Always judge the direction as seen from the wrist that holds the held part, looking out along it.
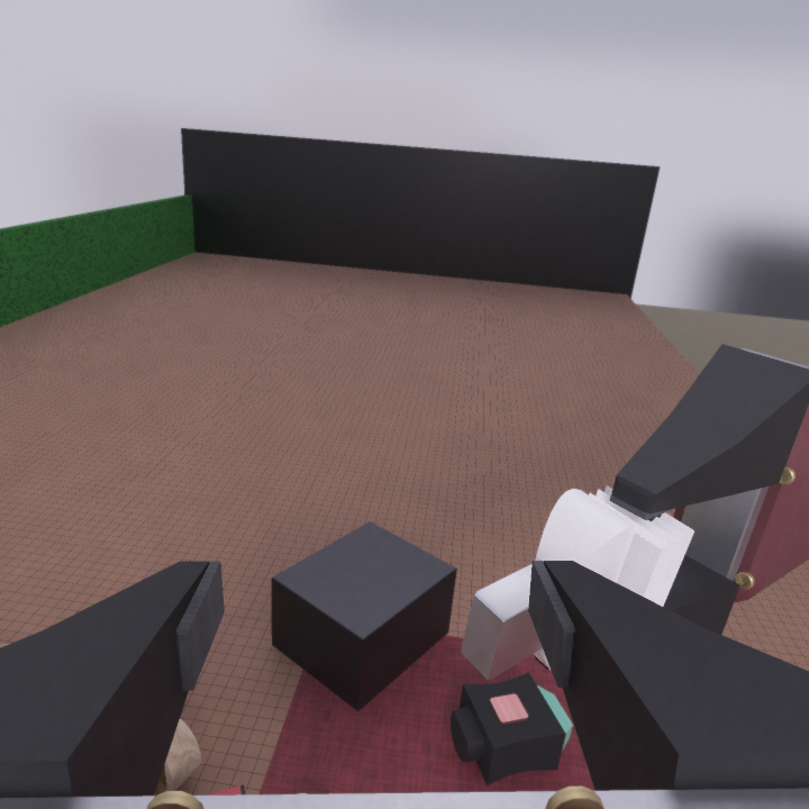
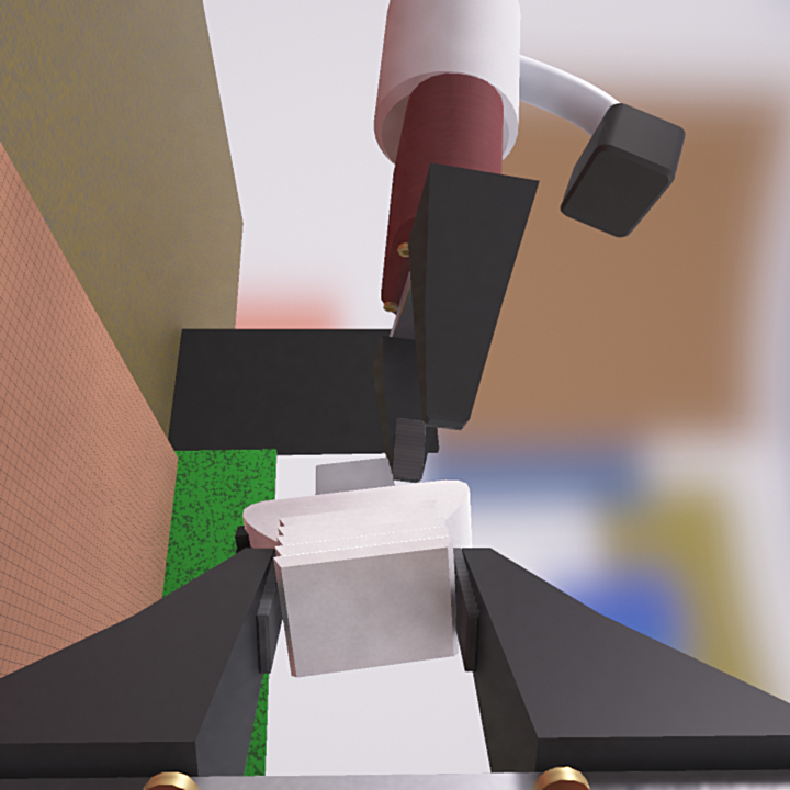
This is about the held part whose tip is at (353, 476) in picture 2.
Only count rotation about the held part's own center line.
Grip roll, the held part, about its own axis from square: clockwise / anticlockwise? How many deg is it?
Anticlockwise, 5°
